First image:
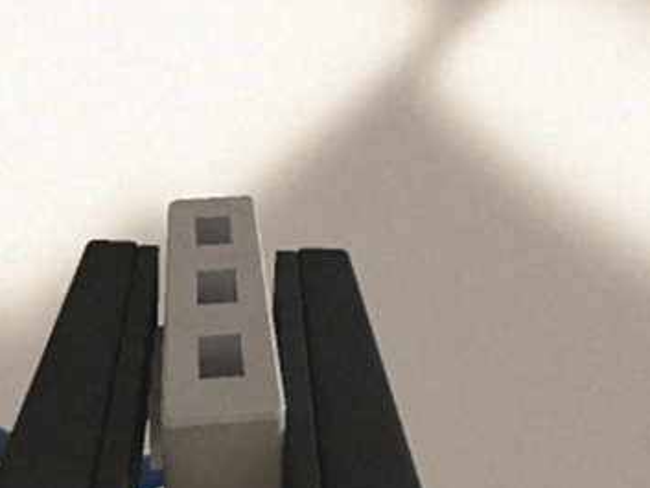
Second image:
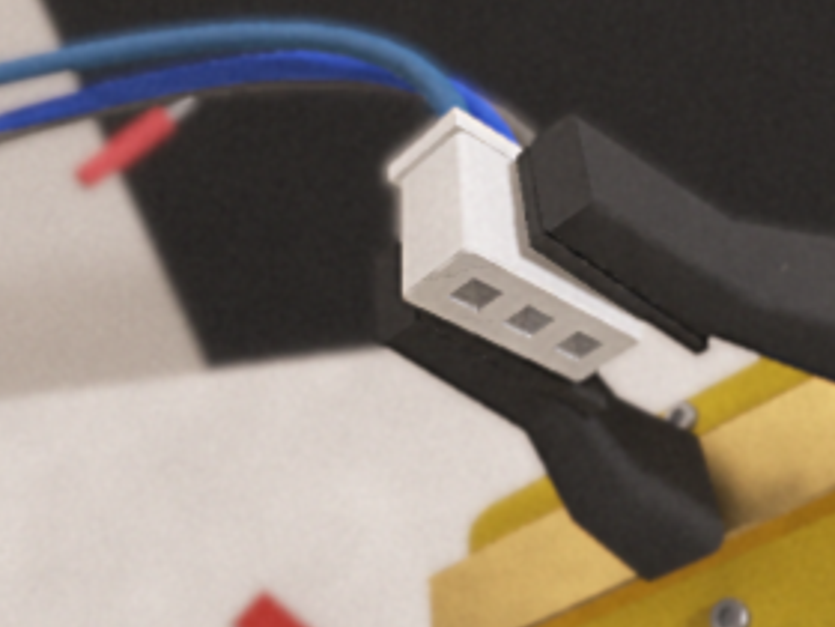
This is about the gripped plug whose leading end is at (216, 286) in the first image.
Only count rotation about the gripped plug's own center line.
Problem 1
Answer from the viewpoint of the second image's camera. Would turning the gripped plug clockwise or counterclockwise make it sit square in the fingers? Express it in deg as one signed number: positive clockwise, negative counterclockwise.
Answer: +4.6
